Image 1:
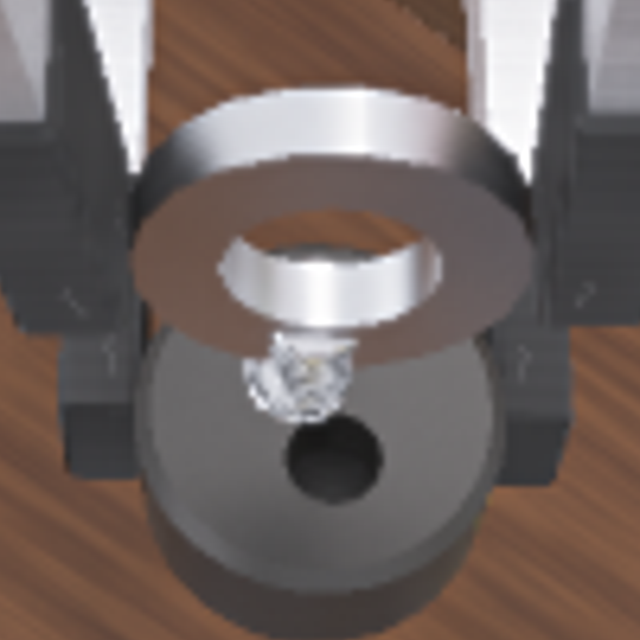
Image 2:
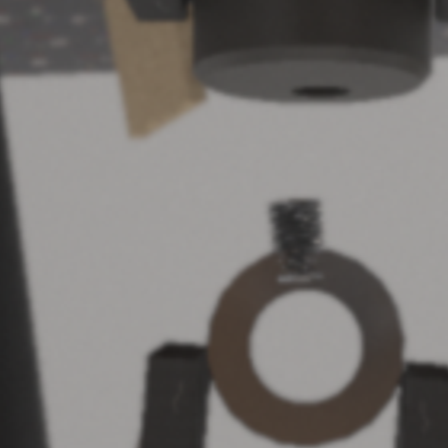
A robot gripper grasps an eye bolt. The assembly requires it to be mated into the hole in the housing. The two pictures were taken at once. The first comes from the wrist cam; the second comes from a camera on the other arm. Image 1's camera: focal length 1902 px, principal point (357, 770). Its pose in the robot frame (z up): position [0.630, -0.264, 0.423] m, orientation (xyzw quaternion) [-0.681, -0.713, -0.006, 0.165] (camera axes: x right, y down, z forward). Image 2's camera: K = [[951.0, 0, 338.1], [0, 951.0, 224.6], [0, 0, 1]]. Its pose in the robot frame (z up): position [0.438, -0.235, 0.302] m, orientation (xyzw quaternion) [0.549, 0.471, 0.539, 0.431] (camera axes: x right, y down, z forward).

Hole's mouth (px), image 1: (334, 458)
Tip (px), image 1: (296, 378)
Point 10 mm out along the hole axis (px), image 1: (340, 410)
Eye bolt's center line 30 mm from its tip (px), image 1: (355, 147)
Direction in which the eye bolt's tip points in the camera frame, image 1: [-0.15, 0.28, 0.95]
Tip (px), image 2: (294, 202)
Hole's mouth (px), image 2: (321, 91)
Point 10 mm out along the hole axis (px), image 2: (321, 164)
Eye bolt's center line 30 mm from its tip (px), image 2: (313, 424)
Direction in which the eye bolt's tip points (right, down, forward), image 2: [-0.09, -0.99, 0.11]
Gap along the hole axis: 0.015 m
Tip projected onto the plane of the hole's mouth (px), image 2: (294, 91)
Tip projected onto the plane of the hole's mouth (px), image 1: (291, 455)
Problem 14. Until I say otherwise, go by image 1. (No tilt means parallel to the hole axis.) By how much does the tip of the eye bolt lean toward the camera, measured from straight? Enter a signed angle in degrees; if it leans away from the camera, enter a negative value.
4°
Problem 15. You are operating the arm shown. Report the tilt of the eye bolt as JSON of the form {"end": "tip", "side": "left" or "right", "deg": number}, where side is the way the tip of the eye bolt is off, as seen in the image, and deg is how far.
{"end": "tip", "side": "left", "deg": 5}
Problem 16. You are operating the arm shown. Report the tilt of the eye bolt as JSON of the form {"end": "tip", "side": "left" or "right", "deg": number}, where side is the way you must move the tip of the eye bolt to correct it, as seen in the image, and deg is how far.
{"end": "tip", "side": "right", "deg": 5}
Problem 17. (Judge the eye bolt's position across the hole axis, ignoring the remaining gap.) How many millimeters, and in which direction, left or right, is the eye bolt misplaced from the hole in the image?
4 mm, left
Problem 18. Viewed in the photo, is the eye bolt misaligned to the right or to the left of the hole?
Left
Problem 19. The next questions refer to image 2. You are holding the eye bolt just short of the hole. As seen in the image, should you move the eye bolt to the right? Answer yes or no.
Yes
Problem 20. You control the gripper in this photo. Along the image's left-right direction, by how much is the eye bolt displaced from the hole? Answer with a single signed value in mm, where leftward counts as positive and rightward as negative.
+4 mm
